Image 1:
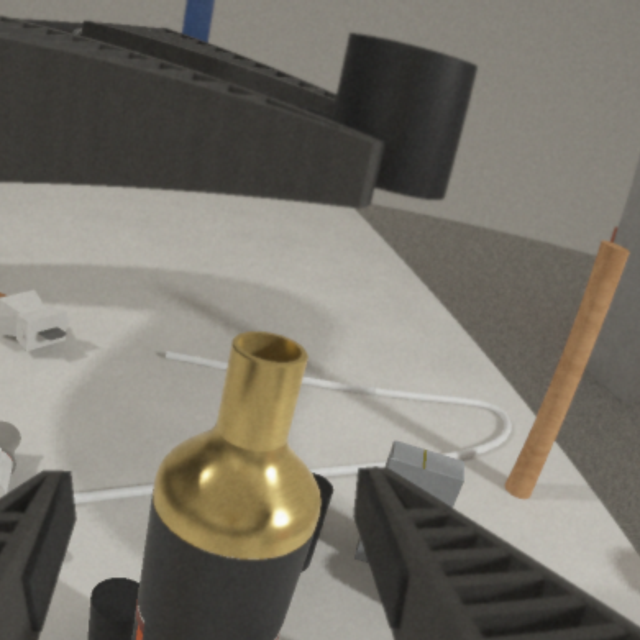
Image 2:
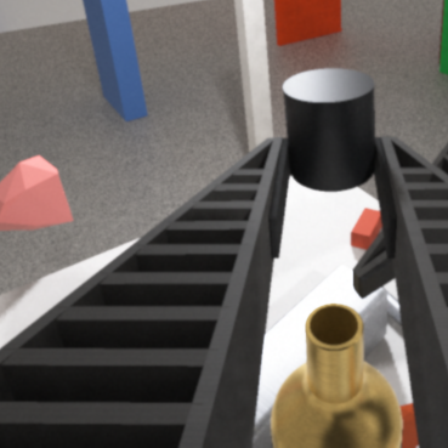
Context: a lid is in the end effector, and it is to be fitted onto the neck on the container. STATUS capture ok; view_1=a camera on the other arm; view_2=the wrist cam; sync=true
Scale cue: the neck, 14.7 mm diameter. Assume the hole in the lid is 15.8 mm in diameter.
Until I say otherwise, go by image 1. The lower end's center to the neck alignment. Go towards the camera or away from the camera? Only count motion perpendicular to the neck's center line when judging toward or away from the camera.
Away
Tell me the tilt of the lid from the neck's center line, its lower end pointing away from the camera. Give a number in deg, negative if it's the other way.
-1
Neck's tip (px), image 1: (270, 347)
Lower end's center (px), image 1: (383, 181)
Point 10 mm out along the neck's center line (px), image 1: (281, 298)
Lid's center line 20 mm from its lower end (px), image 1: (410, 62)
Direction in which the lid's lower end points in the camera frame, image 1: [-0.16, 0.85, 0.50]
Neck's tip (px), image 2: (333, 324)
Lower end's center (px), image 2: (332, 169)
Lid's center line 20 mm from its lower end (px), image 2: (329, 93)
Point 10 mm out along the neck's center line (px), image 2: (333, 293)
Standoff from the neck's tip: 36.2 mm
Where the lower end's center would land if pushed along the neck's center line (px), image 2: (335, 283)
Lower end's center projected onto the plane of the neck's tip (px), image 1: (333, 376)
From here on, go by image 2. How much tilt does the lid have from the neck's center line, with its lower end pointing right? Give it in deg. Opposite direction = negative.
1
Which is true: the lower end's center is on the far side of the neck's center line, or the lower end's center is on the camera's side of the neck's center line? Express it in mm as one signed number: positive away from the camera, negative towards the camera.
13.7
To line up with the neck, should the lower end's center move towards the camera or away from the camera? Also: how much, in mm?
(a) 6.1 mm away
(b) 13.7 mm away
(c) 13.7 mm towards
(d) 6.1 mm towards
c
